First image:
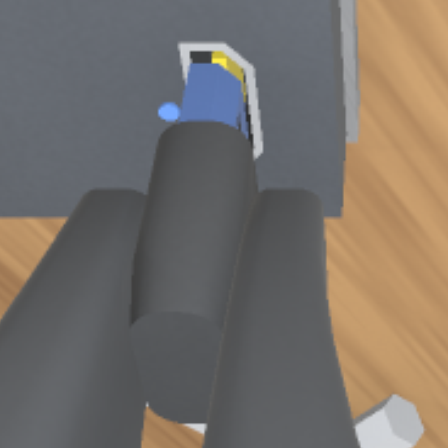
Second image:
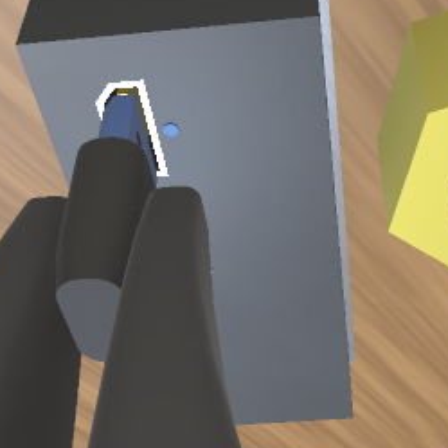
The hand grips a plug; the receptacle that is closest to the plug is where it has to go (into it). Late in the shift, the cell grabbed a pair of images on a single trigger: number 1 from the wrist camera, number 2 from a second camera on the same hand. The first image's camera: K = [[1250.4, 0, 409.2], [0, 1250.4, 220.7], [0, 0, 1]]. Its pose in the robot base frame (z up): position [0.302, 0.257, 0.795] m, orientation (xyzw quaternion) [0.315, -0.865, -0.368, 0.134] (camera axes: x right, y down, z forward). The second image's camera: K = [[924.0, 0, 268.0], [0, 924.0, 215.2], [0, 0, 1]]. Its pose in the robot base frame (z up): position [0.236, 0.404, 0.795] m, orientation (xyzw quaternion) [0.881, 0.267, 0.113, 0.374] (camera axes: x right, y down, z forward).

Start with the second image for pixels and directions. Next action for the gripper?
It's lined up and straight, so push it straight in.
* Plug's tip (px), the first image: (222, 119)
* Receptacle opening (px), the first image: (224, 110)
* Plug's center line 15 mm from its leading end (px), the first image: (205, 234)
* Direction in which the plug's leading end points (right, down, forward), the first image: [0.00, -0.72, 0.69]
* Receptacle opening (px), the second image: (130, 131)
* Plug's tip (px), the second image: (129, 137)
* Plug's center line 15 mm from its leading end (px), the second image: (116, 222)
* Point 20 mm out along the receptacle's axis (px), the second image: (112, 247)
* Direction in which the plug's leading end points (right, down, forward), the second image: [0.00, -0.72, 0.69]
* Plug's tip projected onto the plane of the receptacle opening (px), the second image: (130, 130)
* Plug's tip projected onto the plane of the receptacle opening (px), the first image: (224, 111)
